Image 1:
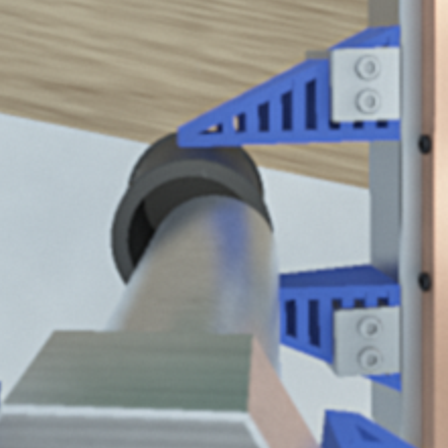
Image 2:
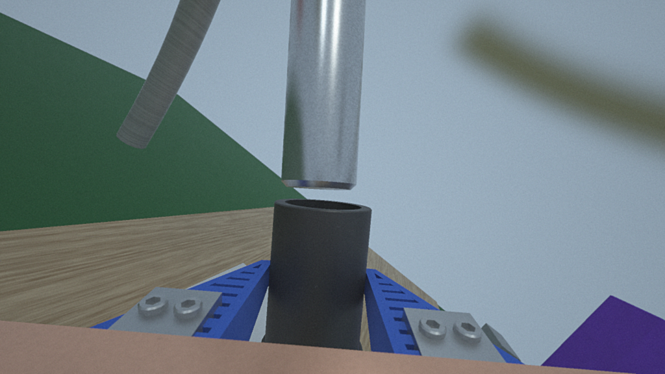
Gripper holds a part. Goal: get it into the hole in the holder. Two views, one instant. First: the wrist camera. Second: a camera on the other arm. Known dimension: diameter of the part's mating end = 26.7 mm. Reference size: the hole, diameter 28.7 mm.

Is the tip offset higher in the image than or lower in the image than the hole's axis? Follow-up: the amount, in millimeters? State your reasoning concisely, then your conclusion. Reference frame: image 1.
Tip at (215, 255), hole at (191, 240)
Gap along the axis ≈ 6.0 mm
Pushed straight in, it lands at (215, 248)
Its miss has a component of 8.2 px down in the image
Scale that way ≈ 4.47 px/mm
Offset = 8.2 / 4.47 = 1.8 mm
So: 1.8 mm lower
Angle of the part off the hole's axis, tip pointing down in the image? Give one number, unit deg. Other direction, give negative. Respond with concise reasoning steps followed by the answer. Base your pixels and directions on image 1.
Tip at (215, 255)
50 mm back along its center line: (194, 340)
If it were straight, that would be at (218, 330)
The difference has a component of 10.2 px down in the image
At about 6.19 px/mm, that's 10.2 / 6.19 = 1.6 mm
Its tail end leans asin(1.6 / 50) = 2° that way, so its tip points up in the image
So: -2
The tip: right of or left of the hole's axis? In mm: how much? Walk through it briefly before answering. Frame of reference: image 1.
Tip at (215, 255), hole at (191, 240)
Gap along the axis ≈ 6.0 mm
Pushed straight in, it lands at (215, 248)
Its miss has a component of 23.3 px right
Scale that way ≈ 4.54 px/mm
Offset = 23.3 / 4.54 = 5.1 mm
So: 5.1 mm right
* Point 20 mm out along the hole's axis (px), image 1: (190, 262)
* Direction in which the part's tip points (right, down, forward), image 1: [0.11, -0.16, 0.98]
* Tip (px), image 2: (318, 188)
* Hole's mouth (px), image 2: (323, 204)
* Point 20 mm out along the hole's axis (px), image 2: (327, 150)
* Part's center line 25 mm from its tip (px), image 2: (322, 118)
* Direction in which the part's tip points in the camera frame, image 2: [-0.05, 1.00, -0.01]
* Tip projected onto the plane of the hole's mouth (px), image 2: (317, 205)
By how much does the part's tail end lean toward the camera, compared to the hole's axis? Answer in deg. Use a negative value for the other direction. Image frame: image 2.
-4
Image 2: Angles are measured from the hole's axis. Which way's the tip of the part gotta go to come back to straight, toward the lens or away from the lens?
Away
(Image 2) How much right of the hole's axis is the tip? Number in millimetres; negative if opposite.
-2.2
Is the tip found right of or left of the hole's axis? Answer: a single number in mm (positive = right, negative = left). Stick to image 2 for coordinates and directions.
-2.2
